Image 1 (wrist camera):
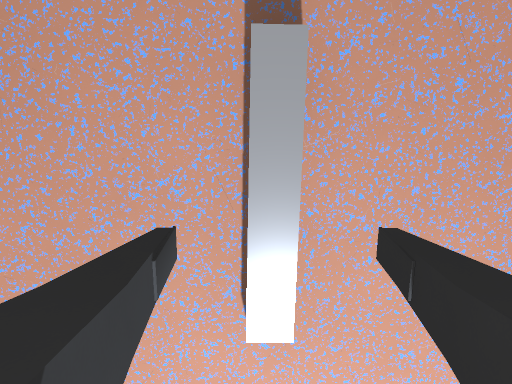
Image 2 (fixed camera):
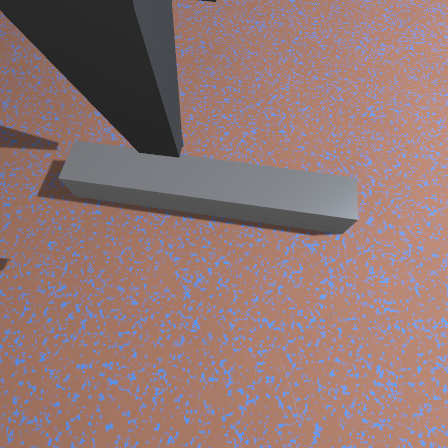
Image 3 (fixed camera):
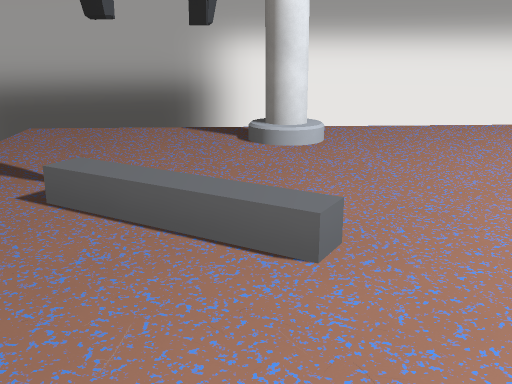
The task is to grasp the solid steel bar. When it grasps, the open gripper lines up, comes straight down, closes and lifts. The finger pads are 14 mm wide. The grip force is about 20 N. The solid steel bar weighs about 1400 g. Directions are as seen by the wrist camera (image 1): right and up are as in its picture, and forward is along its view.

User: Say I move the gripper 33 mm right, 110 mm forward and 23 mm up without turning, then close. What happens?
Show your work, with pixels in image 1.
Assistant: Open fingertips: (257, 187) and (374, 188)
Their height above the table: 7 mm
Way in: a finger hits the solid steel bar at (257, 204).
Answer: A finger hits the solid steel bar on the way in.
